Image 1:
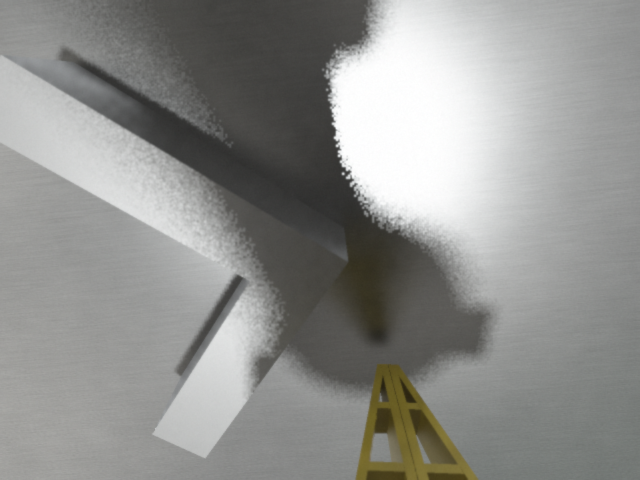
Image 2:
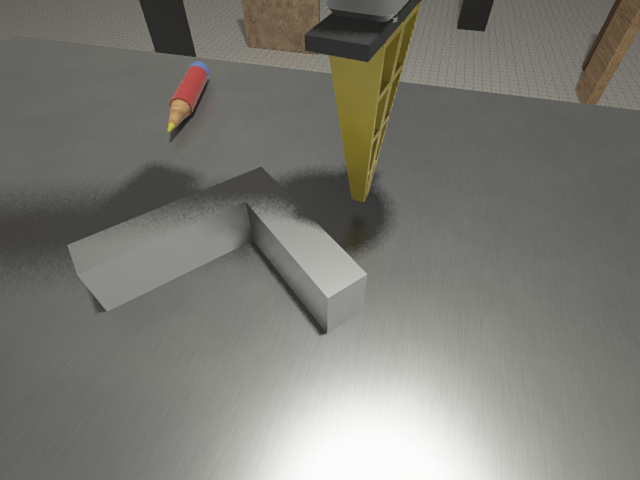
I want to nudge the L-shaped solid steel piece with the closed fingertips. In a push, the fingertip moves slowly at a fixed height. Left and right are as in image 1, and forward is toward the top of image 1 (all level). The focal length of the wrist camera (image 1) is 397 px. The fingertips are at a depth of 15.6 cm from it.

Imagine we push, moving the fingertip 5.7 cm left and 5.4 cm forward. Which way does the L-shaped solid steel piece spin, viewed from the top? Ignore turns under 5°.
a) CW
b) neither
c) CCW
c

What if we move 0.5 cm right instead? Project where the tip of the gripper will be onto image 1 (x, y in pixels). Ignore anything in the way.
(399, 372)

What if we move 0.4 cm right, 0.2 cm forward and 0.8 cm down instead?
(394, 355)

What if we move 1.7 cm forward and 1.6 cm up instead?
(396, 362)

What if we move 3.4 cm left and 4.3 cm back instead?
(301, 451)
